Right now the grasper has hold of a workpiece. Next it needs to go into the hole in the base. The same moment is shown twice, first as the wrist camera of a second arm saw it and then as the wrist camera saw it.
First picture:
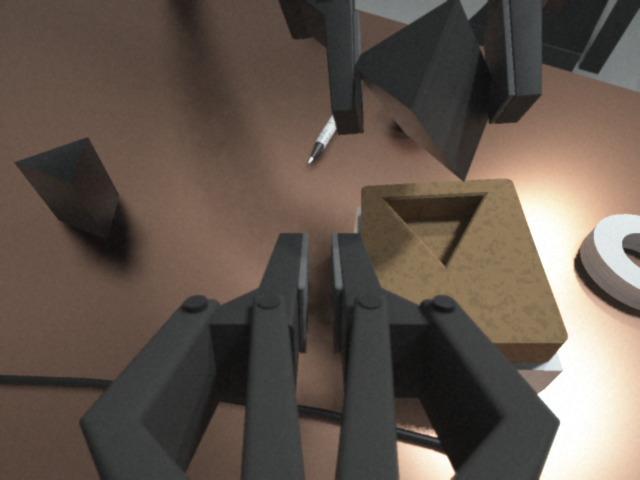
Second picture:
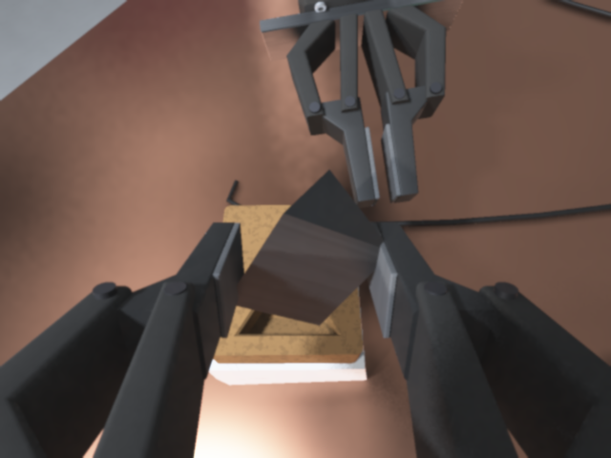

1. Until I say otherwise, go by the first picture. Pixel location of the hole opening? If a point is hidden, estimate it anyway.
(437, 217)
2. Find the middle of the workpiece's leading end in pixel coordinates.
(453, 135)
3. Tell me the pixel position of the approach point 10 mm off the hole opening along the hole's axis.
(439, 200)
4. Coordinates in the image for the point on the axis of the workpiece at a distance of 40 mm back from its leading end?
(404, 60)
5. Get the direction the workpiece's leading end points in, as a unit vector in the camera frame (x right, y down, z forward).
[0.60, 0.33, 0.73]
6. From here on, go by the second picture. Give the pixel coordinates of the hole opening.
(288, 306)
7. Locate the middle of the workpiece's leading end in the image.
(274, 290)
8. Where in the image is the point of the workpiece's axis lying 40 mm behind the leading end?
(333, 213)
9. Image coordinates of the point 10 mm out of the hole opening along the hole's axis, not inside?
(287, 297)
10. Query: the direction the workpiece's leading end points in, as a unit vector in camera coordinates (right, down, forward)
[-0.47, 0.65, 0.59]
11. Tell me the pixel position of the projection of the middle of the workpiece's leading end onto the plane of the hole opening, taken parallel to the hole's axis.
(280, 322)
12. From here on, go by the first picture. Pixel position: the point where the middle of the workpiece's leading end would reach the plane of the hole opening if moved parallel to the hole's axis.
(442, 204)
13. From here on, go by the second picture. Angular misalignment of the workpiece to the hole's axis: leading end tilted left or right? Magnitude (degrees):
left, 30.4°
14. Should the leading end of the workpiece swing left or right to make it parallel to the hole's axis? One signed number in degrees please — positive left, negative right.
-30.4
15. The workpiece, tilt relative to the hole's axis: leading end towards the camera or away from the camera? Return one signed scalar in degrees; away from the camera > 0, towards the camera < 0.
-10.5
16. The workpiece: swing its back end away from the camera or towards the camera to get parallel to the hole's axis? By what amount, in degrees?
towards, 10.5°
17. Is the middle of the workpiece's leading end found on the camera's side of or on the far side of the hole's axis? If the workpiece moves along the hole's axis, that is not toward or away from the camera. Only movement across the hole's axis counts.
camera's side
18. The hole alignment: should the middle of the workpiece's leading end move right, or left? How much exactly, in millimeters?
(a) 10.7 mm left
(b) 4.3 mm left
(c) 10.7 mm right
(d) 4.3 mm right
d
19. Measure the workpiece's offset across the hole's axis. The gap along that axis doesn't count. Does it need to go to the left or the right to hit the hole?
right
